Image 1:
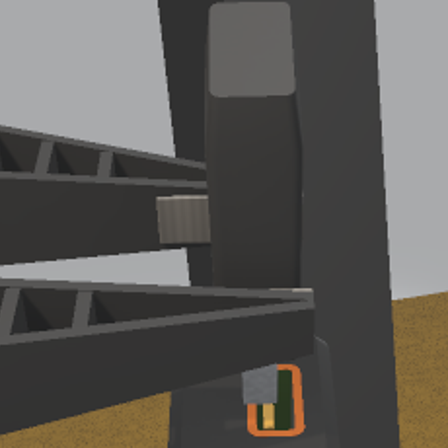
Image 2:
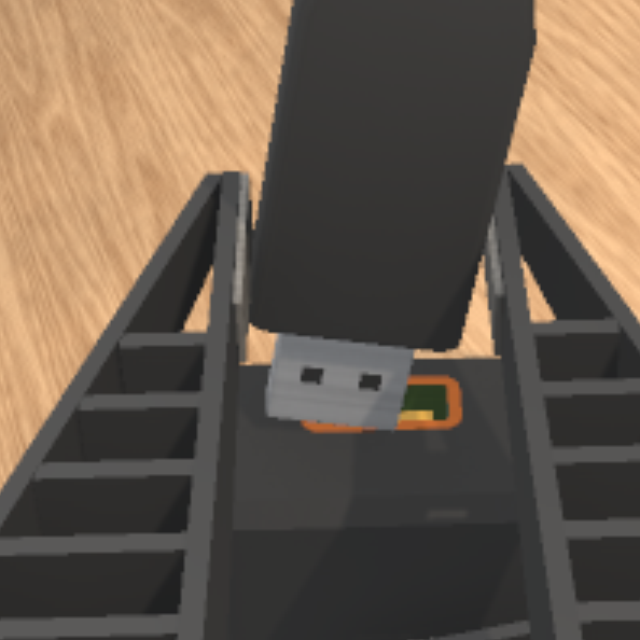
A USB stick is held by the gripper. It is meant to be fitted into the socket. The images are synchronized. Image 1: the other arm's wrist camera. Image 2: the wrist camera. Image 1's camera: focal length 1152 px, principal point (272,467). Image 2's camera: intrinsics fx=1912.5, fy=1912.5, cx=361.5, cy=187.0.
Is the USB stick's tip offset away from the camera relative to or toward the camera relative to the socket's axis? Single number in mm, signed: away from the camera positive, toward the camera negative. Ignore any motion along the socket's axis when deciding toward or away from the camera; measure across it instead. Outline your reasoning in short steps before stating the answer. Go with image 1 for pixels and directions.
Image 1: leading end at (259,370), socket at (274,399)
Image 2: leading end at (331,409), socket at (381,403)
Let g be the gap along the axis, d the offset away from image 1's camera, and s the offset to the right in image 1
s ≈ -2.0 mm
In image 1 it looks 3.9 mm out along the axis: 0.77 g + 0.64 d + 0.01 s = 3.9
In image 2 it looks -4.6 mm across the axis (right is positive): -1.0 d + 0.01 s = -4.6
Solving: g = 1.3 mm, d = 4.6 mm
So: 4.6
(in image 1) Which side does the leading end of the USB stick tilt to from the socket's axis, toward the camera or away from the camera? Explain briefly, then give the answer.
Leading end at (259,370)
30 mm back along its center line: (254,197)
If it were straight, that would be at (255,168)
The difference has a component of 24.8 px toward the camera
At about 4.37 px/mm, that's 24.8 / 4.37 = 5.7 mm
Its tail end leans asin(5.7 / 30) = 11° that way, so its leading end points away from the camera
So: away
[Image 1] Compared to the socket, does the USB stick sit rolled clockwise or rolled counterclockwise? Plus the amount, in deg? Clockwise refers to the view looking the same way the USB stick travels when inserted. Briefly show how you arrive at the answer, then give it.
Across its leading end, its midline runs from (242,371) to (275,370)
Matched to the socket, that would run from (242,371) to (275,370)
So it's rolled about 0°
So: 0 degrees
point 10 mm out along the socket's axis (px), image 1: (274,338)
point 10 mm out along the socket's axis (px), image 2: (379,320)
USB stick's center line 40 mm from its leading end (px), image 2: (408,39)
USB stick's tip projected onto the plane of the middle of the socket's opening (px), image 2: (331,419)
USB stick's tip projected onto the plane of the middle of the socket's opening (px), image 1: (259,377)
